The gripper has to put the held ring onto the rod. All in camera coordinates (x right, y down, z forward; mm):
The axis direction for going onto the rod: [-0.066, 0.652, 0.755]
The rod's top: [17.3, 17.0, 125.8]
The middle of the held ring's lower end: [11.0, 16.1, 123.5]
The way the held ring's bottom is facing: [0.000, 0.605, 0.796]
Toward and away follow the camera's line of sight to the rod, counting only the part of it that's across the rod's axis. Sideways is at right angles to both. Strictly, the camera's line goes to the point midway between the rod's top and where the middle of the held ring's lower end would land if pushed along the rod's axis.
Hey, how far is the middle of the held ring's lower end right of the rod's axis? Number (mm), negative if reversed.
-5.8
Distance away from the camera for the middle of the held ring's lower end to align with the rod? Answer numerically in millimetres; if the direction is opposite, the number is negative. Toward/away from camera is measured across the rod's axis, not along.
2.6
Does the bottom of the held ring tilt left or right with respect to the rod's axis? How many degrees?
right, 3 degrees
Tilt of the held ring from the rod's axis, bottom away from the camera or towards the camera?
away
